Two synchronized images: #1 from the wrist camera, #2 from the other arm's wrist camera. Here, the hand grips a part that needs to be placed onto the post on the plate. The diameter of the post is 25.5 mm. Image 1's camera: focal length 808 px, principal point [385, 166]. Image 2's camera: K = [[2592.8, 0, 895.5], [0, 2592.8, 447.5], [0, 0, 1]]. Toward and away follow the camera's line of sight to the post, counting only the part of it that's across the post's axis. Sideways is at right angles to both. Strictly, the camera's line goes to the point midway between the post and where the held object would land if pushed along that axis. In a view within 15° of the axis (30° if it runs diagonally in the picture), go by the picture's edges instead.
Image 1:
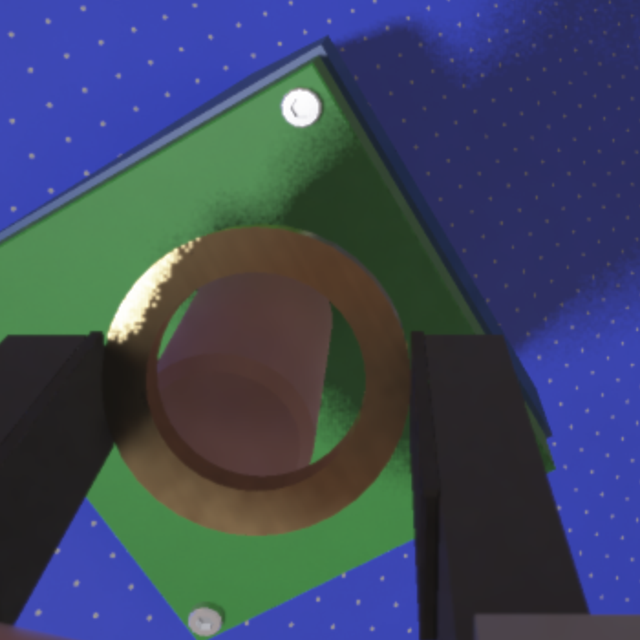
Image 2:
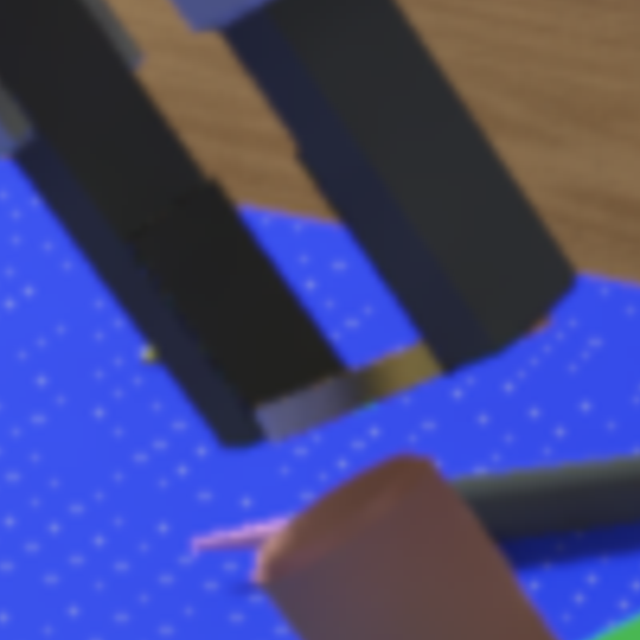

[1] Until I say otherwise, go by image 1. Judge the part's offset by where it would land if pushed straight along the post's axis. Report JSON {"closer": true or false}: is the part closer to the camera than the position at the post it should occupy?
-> {"closer": true}

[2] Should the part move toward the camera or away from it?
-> away

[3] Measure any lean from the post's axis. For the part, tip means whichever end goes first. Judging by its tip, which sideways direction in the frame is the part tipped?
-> Right

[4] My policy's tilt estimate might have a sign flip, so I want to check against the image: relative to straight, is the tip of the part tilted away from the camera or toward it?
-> The tip is tilted away from the camera.

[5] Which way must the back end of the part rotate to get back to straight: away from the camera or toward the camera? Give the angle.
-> Away from the camera, 13°

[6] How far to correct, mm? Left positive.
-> 2.3 mm
